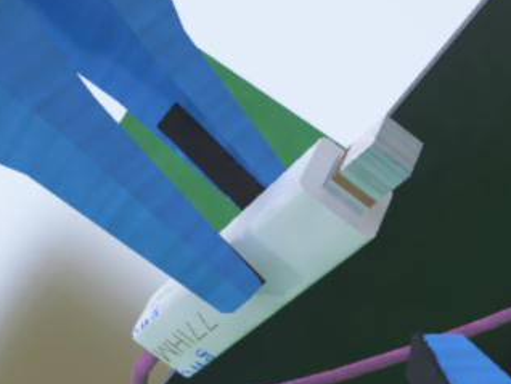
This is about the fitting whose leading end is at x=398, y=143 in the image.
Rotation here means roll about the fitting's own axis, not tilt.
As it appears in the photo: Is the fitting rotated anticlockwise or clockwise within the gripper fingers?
Anticlockwise

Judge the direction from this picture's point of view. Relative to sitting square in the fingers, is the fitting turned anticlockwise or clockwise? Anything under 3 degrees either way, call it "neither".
Anticlockwise

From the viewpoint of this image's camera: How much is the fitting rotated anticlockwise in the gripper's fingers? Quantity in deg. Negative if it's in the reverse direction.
12

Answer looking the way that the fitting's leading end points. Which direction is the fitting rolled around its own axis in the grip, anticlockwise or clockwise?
Clockwise
